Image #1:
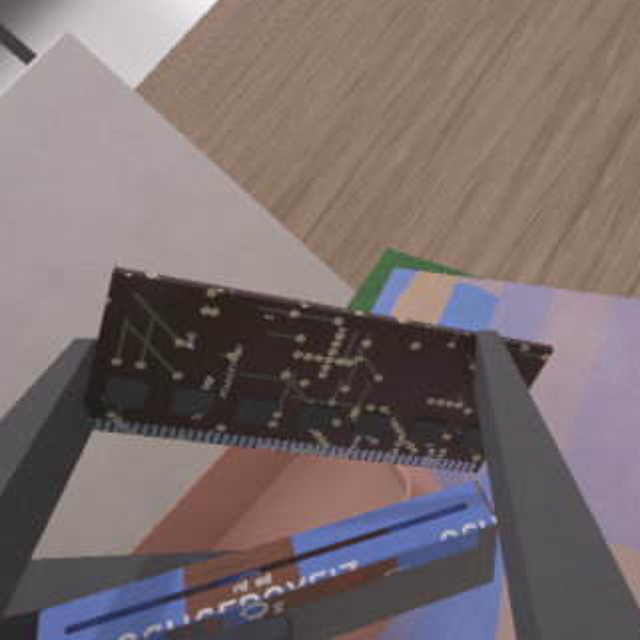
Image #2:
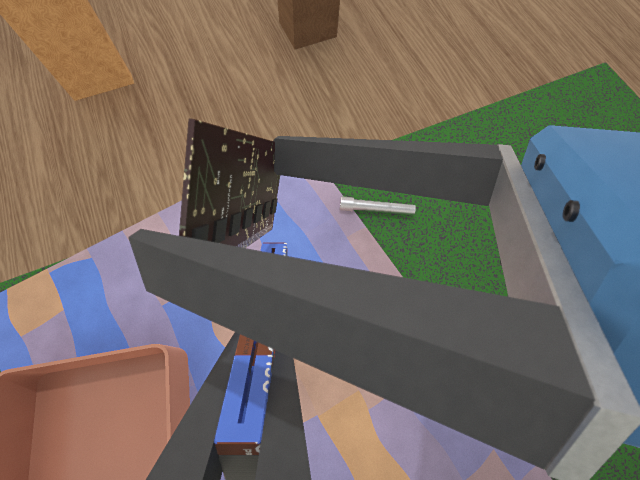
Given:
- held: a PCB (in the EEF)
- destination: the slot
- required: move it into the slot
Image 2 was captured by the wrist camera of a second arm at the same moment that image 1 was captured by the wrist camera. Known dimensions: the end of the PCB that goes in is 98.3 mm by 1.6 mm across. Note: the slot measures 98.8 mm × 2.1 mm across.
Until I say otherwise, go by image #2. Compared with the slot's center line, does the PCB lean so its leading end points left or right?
Left
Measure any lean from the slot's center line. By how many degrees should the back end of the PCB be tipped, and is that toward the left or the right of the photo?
13°, toward the left.
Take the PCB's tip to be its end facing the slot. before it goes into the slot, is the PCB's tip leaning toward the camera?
yes
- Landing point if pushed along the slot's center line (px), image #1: [301, 529]
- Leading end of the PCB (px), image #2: [239, 250]
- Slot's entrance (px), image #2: [261, 311]
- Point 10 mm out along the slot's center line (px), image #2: [259, 293]
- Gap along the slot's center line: 27 mm
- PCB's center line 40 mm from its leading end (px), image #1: [347, 329]
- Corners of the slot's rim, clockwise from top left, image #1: [75, 623], [458, 504], [461, 510], [74, 632]
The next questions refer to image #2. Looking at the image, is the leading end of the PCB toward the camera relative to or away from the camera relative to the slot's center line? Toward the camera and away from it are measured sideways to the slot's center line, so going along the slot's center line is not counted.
Away
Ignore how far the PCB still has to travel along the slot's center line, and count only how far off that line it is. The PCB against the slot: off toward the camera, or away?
away
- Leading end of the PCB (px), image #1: [294, 450]
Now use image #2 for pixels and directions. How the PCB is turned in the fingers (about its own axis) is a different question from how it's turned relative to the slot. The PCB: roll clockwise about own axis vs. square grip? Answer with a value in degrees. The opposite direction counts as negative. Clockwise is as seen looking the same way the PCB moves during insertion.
-8
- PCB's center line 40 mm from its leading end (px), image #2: [252, 150]
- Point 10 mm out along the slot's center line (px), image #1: [280, 534]
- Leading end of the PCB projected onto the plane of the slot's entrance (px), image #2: [246, 301]
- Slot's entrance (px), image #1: [283, 562]
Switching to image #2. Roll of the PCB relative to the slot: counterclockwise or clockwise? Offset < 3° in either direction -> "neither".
Clockwise
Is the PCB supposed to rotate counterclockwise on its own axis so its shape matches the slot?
Yes
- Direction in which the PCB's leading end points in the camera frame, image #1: [-0.35, 0.83, 0.43]
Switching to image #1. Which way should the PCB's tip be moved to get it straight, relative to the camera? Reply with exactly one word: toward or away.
toward
